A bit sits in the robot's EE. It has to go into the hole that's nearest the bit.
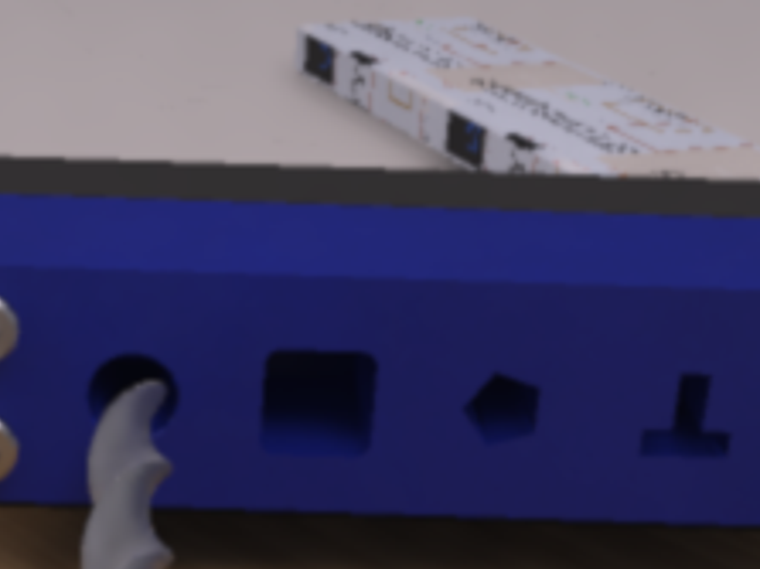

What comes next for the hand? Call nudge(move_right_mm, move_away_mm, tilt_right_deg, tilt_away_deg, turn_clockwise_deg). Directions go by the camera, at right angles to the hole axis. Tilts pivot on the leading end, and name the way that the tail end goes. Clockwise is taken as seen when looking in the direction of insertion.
nudge(0.0, 0.0, 0, 0, 0)
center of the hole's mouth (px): [132, 398]
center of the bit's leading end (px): [132, 407]
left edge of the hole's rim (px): [87, 396]
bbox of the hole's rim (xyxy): [87, 355, 177, 440]
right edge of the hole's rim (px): [177, 399]
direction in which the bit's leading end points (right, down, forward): [0.02, -0.47, 0.88]
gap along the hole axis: 2.5 mm
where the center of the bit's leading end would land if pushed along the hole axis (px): [132, 397]
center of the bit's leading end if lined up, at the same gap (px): [132, 408]
